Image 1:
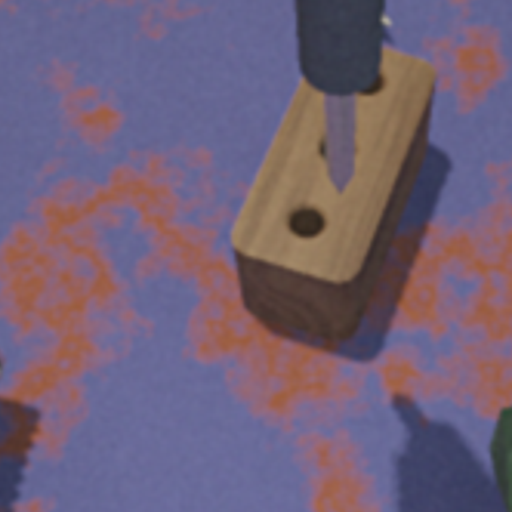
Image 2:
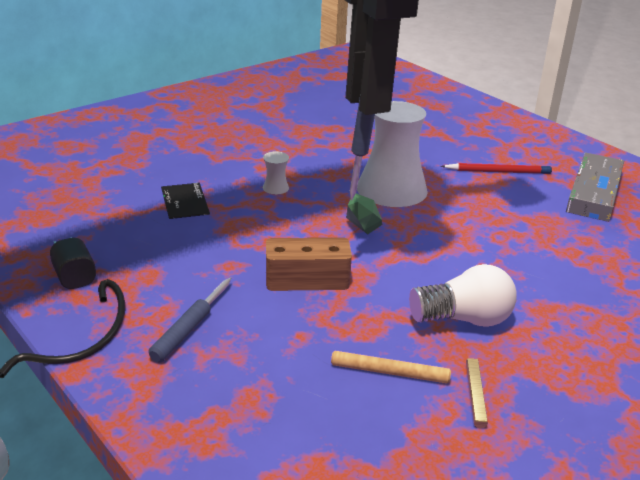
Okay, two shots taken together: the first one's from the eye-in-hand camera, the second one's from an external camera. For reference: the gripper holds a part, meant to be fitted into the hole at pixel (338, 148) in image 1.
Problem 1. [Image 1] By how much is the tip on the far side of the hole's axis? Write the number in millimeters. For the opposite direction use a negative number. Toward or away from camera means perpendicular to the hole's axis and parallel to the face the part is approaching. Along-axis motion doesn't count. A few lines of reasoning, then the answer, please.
Image 1: tip at (340, 192), hole at (338, 148)
Image 2: tip at (351, 200), hole at (306, 248)
Let g be the gap along the axis, d the offset away from image 1's camera, and s the offset to the right in image 1
s ≈ 0.5 mm
In image 1 it looks -8.1 mm out along the axis: 0.6 g + 0.8 d = -8.1
In image 2 it looks 38.0 mm out along the axis: 0.84 g - 0.23 d + 0.5 s = 38.0
Solving: g = 35.0 mm, d = -36.4 mm
=> -36.4
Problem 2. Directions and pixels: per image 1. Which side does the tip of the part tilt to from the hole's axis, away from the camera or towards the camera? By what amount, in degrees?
6° away
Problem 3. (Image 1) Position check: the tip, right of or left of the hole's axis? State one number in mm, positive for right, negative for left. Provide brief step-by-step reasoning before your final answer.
Tip at (340, 192), hole at (338, 148)
Gap along the axis ≈ 35.3 mm
Pushed straight in, it lands at (340, 284)
Its miss has a component of 2.1 px right
Scale that way ≈ 4.41 px/mm
Offset = 2.1 / 4.41 = 0.5 mm
=> +0.5
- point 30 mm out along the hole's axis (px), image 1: (338, 59)
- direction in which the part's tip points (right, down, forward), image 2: [-0.13, 0.86, 0.50]
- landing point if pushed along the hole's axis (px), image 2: (348, 239)
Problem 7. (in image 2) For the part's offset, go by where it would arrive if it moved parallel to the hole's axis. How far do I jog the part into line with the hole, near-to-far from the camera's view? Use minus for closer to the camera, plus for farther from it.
-16.5 mm
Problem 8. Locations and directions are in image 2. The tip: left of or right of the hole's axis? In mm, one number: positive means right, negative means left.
+32.4
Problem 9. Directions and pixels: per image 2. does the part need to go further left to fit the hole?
yes
